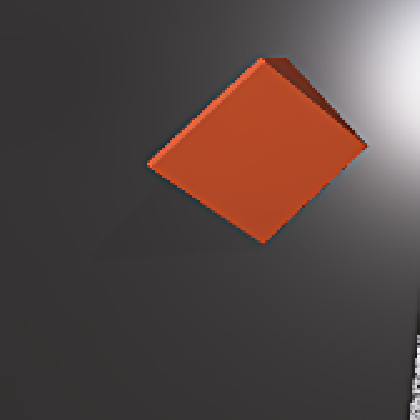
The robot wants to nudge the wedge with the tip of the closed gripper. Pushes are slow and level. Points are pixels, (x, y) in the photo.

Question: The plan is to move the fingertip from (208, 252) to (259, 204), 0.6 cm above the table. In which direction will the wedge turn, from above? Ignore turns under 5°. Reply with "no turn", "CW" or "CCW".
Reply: CCW
